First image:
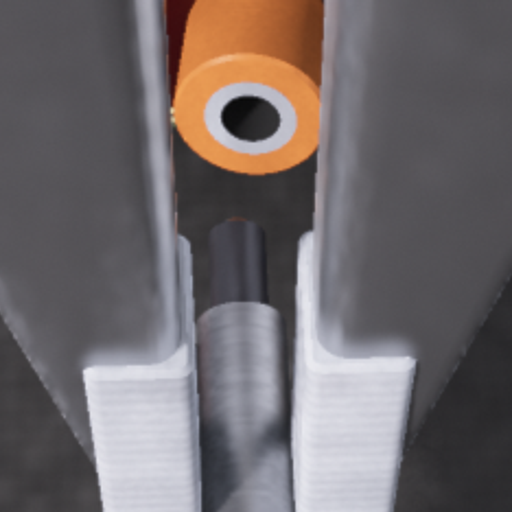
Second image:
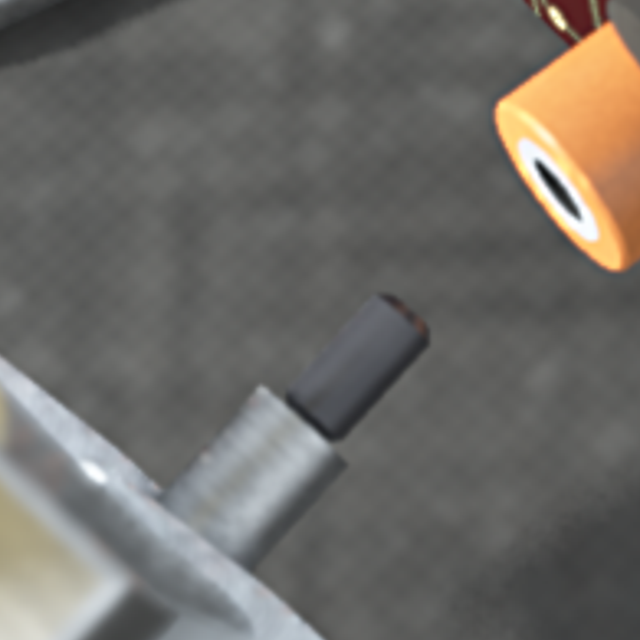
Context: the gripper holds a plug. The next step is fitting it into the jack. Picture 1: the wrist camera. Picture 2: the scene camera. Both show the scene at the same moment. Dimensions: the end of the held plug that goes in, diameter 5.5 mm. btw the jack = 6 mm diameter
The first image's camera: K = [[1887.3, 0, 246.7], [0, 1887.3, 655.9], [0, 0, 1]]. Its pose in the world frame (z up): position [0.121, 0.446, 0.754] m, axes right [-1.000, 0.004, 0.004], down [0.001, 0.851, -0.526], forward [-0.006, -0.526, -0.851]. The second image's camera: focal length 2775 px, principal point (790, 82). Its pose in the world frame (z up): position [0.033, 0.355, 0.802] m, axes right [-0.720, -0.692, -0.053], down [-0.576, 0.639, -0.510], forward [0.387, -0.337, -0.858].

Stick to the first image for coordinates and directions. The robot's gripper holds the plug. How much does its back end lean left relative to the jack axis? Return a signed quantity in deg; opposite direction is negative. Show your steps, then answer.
Leading end at (236, 230)
20 mm back along its center line: (244, 411)
If it were straight, that would be at (215, 391)
The difference has a component of 31.7 px right
At about 11.02 px/mm, that's 31.7 / 11.02 = 2.9 mm
Its back end leans asin(2.9 / 20) = 8° that way, so its leading end points left
So: -8
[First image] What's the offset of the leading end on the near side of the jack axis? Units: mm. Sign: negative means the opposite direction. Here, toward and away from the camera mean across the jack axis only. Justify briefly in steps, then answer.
The first image: leading end at (236, 230), jack at (250, 118)
The second image: leading end at (409, 311), jack at (558, 190)
Let g be the gap along the axis, d the offset away from the first image's camera, and s the offset to the right in the first image
s ≈ 0.1 mm
In the first image it looks 10.3 mm out along the axis: 0.68 g + 0.74 d = 10.3
In the second image it looks 13.9 mm out along the axis: 0.98 g + 0.2 d - 0.08 s = 13.9
Solving: g = 14.0 mm, d = 1.1 mm
So: -1.1
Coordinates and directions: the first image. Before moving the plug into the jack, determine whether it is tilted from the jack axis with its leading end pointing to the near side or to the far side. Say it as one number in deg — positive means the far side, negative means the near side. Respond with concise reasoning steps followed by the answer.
If it were straight, the plug would be seen about 46° from end-on
It's seen about 54° from end-on
Its back end leans 54 - 46 = 8° to the far side, so its leading end points to the near side
So: -8
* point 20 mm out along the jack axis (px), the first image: (230, 267)
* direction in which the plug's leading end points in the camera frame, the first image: [-0.04, -0.92, 0.40]
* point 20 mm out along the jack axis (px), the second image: (339, 354)
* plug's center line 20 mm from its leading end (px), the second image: (217, 520)
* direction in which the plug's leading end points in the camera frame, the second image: [0.65, -0.73, 0.22]
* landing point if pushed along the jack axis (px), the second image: (560, 197)
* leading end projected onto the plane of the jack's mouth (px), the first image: (250, 128)
